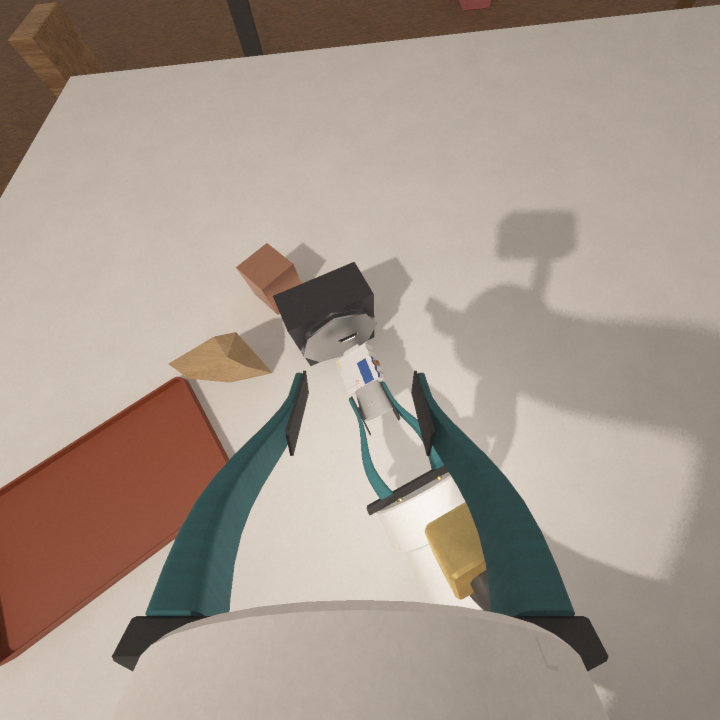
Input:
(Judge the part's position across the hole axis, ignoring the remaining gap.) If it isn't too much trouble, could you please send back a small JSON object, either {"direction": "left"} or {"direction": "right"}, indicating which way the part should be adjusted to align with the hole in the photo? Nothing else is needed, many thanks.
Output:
{"direction": "right"}
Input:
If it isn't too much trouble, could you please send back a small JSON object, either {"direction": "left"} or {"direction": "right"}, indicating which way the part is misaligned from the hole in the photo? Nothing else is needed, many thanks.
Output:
{"direction": "left"}
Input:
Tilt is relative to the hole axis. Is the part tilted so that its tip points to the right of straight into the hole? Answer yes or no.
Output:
yes
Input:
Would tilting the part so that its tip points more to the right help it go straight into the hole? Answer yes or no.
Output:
no
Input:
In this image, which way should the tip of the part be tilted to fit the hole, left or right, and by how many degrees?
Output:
Left, 5 degrees
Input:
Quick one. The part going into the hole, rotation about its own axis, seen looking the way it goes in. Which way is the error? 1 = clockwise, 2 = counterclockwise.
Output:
2
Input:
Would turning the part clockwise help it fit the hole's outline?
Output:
Yes.
